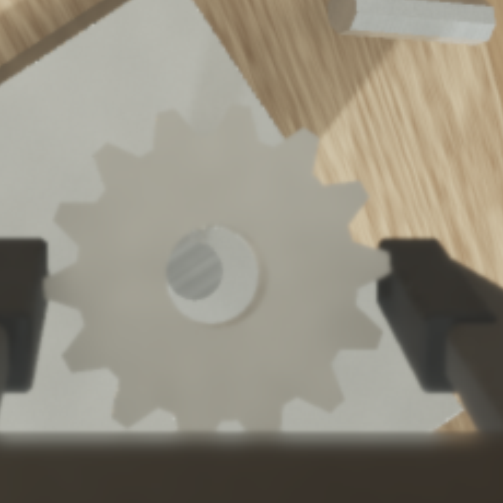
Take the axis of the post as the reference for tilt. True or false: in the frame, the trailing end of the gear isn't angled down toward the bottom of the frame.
True
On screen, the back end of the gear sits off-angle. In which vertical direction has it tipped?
Up
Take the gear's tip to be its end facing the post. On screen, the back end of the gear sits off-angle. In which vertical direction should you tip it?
Down
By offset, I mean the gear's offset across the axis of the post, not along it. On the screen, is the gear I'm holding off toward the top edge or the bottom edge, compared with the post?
top
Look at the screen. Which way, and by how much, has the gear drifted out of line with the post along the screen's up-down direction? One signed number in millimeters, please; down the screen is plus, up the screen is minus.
-3 mm
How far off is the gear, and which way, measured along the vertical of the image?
3 mm toward the top
